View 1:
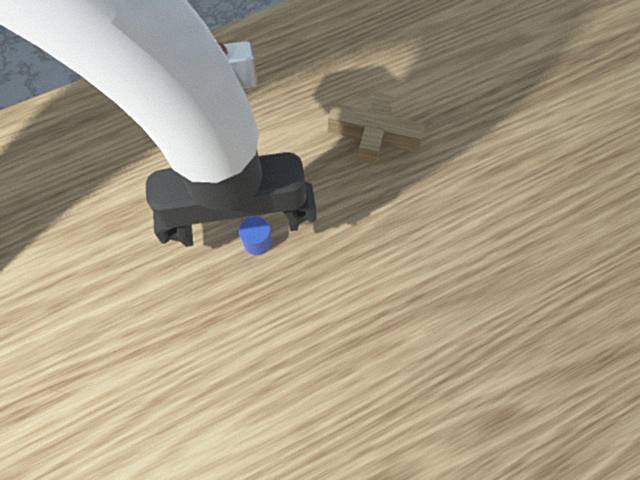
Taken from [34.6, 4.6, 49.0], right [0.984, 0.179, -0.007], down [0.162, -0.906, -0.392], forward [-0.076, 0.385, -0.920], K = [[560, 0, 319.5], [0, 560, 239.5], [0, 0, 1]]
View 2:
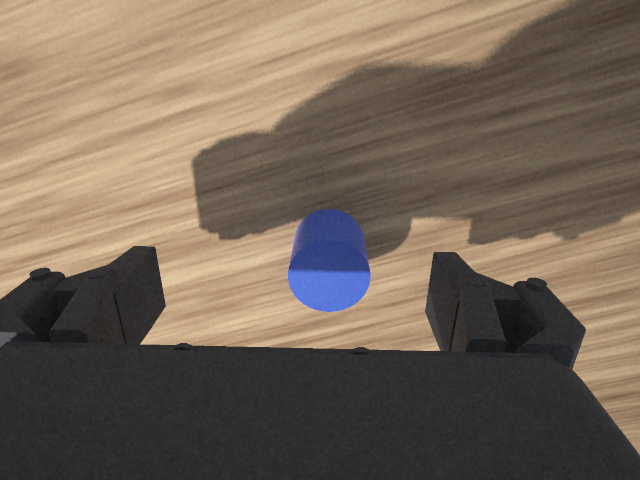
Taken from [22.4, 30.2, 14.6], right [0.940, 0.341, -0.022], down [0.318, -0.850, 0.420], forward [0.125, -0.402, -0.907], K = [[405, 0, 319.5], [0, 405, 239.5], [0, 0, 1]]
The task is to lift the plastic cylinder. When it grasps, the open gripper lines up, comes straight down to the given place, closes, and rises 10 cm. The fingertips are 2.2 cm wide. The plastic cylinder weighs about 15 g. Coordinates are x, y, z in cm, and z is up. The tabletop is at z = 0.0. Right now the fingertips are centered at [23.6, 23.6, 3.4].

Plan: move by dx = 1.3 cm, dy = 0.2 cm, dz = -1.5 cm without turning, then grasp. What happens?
It's held firmly, and lifts cleanly.

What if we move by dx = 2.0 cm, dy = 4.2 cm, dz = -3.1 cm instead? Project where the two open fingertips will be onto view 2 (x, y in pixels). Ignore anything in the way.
[269, 155] and [512, 158]

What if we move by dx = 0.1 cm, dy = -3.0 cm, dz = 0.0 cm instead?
[148, 347] and [393, 353]

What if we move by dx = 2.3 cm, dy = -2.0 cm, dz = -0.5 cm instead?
[218, 335] and [458, 341]

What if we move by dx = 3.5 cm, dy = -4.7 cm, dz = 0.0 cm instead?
[228, 407] and [456, 412]

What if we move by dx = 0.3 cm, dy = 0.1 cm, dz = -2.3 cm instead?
[192, 247] and [424, 252]
